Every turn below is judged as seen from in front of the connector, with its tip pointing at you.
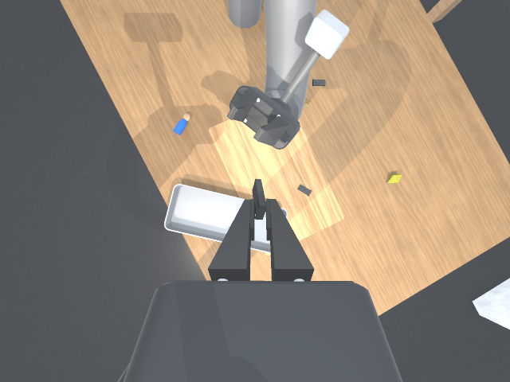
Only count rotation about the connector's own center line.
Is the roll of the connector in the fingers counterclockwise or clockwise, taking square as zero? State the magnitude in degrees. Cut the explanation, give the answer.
13.2 deg counterclockwise
